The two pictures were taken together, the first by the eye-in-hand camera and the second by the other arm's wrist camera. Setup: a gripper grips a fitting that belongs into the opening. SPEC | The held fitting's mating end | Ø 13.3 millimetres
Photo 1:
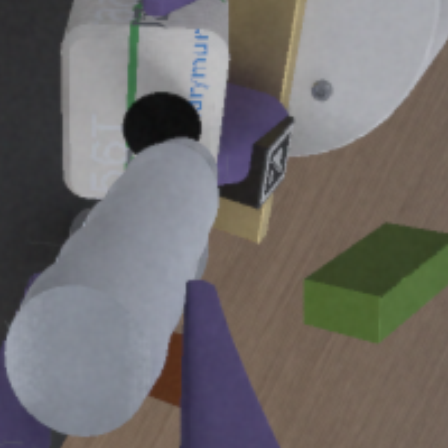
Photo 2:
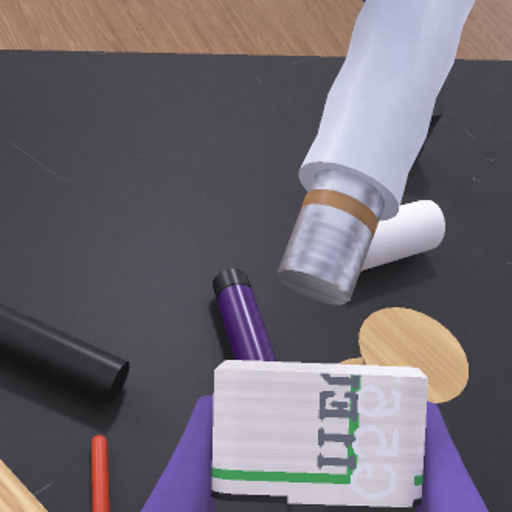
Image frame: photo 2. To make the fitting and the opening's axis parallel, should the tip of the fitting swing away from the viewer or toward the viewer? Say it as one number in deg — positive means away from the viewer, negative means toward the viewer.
+8

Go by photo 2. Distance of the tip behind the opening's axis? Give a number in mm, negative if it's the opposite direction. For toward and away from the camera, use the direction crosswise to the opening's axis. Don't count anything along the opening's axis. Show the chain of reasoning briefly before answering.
Photo 2: tip at (313, 288), opening at (317, 366)
Photo 1: tip at (181, 174), opening at (161, 128)
Let g be the gap along the axis, d the offset away from photo 2's camera, and s the offset to the right in photo 2
s ≈ -1.3 mm
In photo 2 it looks 13.3 mm out along the axis: 1.0 g - 0.06 d = 13.3
In photo 1 it looks 4.3 mm across the axis (right is positive): -1.0 d = 4.3
Solving: g = 13.0 mm, d = -4.3 mm
=> -4.3

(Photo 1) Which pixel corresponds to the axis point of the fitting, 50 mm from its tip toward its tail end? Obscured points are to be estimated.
(132, 263)

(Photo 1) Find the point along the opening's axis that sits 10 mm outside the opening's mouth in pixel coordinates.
(159, 156)

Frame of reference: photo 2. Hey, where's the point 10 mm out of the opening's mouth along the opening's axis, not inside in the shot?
(319, 310)

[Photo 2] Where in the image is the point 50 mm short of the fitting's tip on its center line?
(412, 23)

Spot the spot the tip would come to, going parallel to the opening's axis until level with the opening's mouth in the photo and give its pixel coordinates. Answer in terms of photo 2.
(310, 365)

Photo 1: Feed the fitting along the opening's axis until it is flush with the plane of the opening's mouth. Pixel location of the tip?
(183, 136)
